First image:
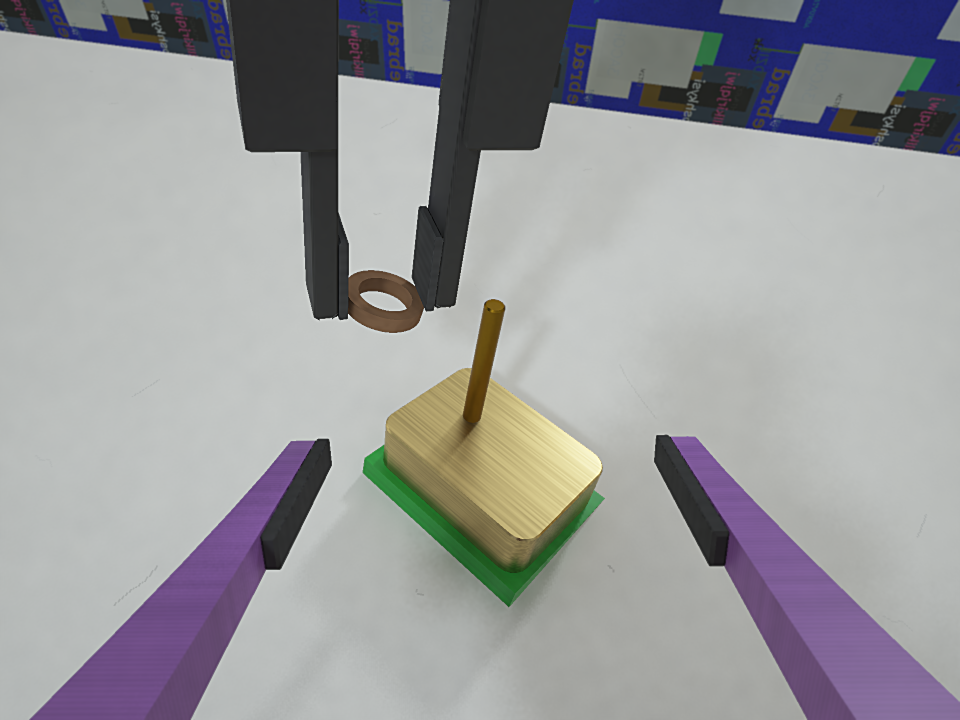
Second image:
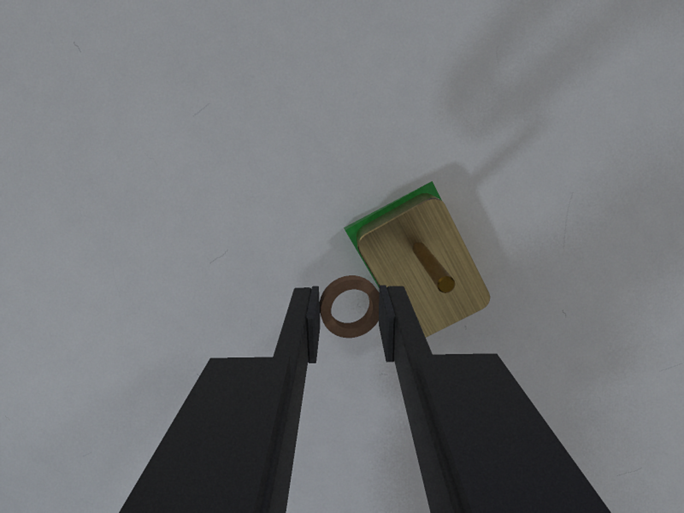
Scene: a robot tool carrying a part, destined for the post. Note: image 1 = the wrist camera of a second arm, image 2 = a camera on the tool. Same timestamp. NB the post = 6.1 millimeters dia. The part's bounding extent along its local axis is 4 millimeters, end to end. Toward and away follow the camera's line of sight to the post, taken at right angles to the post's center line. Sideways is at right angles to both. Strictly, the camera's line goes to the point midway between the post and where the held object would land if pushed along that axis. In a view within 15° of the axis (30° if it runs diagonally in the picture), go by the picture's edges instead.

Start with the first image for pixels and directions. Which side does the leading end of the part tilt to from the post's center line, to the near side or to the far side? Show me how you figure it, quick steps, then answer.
Leading end at (381, 307)
10 mm back along its center line: (391, 274)
If it were straight, that would be at (383, 274)
The difference has a component of 1.8 px to the far side
At about 2.49 px/mm, that's 1.8 / 2.49 = 0.7 mm
Its rear end leans asin(0.7 / 10) = 4° that way, so its leading end points to the near side
=> near side
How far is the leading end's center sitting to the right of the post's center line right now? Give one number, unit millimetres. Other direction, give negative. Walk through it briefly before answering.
Leading end at (381, 307), post at (495, 304)
Gap along the axis ≈ 5.7 mm
Pushed straight on, it lands at (380, 325)
Its miss has a component of 110.5 px left
Scale that way ≈ 3.8 px/mm
Offset = 110.5 / 3.8 = 29.1 mm
=> -29.1
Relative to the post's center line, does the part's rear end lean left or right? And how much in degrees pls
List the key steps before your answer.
Leading end at (381, 307)
10 mm back along its center line: (391, 274)
If it were straight, that would be at (383, 274)
The difference has a component of 7.8 px right
At about 4.26 px/mm, that's 7.8 / 4.26 = 1.8 mm
Its rear end leans asin(1.8 / 10) = 10° that way, so its leading end points left
=> right, 10 degrees
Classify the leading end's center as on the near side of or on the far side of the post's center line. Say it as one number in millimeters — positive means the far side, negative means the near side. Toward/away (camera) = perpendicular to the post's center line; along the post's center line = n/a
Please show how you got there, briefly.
The first image: leading end at (381, 307), post at (495, 304)
The second image: leading end at (349, 304), post at (446, 285)
Let g be the gap along the axis, d the offset away from the first image's camera, and s the offset to the right in the first image
s ≈ -29.1 mm
In the first image it looks -6.4 mm out along the axis: 0.8 g + 0.6 d + 0.06 s = -6.4
In the second image it looks -28.3 mm across the axis (right is positive): 0.85 d + 0.52 s = -28.3
Solving: g = 5.8 mm, d = -15.5 mm
=> -15.5
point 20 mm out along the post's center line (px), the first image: (508, 242)
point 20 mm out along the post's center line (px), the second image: (465, 310)
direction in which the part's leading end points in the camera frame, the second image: [-0.20, -0.28, 0.94]
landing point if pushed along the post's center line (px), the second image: (349, 297)
